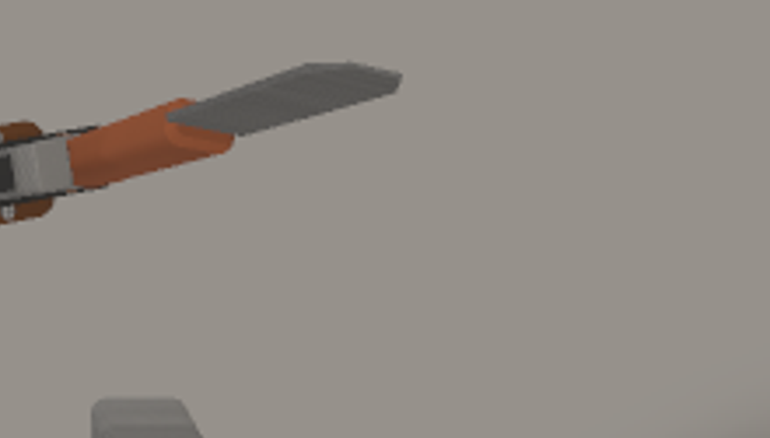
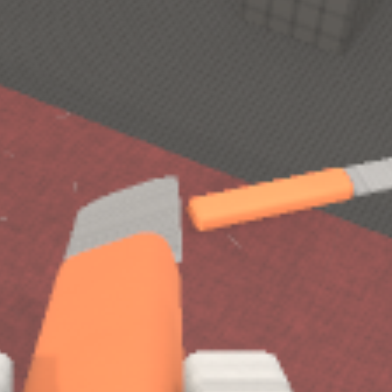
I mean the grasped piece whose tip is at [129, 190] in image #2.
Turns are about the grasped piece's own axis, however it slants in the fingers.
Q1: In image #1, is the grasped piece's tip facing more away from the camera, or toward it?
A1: toward
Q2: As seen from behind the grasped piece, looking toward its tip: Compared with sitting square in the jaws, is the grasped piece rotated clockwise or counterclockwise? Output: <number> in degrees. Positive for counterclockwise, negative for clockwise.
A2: 19.6
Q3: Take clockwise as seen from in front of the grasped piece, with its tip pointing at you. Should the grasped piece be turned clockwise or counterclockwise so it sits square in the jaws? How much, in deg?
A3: 19.6 degrees counterclockwise
